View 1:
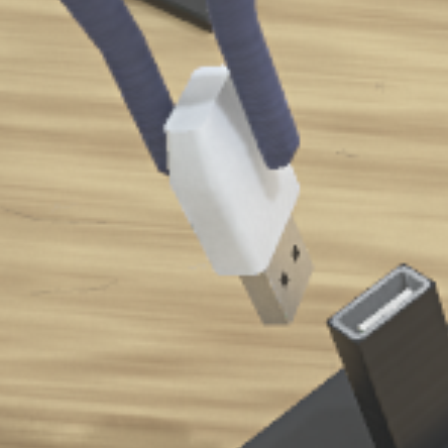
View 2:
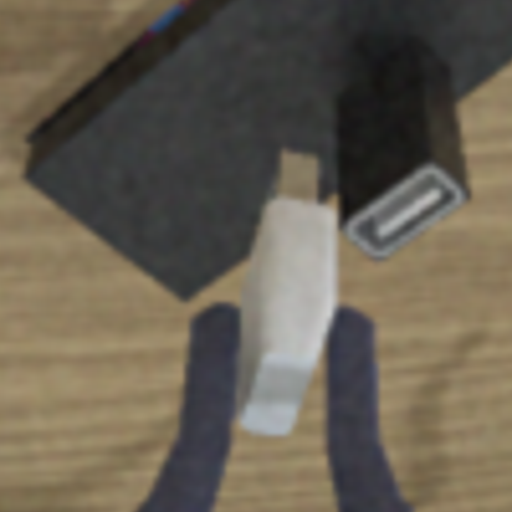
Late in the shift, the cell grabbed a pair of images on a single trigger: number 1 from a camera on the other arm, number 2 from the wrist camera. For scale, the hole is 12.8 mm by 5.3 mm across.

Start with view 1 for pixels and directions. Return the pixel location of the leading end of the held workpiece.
(289, 296)
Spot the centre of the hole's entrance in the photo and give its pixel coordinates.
(380, 302)
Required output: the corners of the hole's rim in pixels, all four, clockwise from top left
(336, 320), (401, 270), (425, 284), (358, 335)
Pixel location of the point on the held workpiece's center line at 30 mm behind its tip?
(206, 115)
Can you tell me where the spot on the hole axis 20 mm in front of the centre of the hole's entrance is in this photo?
(340, 182)
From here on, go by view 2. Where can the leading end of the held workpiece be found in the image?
(289, 191)
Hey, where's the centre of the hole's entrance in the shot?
(404, 213)
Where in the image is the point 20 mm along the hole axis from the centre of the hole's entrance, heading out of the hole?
(413, 327)
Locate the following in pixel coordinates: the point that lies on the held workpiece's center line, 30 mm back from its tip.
(278, 378)
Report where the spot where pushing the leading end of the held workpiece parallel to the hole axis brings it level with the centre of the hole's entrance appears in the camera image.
(289, 190)
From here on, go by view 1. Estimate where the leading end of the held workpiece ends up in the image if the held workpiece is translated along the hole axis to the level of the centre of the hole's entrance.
(290, 298)
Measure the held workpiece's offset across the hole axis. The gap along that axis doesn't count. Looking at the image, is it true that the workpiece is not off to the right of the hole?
Yes
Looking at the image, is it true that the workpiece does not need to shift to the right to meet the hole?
No
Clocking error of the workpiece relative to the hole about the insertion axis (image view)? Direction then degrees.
CCW 34 deg
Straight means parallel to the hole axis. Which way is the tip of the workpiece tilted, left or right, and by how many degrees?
Right, 2 degrees
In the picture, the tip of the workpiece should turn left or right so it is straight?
left
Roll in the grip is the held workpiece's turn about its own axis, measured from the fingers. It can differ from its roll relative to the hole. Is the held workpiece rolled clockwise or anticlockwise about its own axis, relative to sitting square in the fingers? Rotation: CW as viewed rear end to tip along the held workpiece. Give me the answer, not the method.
clockwise
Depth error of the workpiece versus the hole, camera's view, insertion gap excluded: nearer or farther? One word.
farther
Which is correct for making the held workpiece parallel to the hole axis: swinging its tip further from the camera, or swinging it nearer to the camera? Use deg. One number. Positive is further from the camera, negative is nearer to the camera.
-1
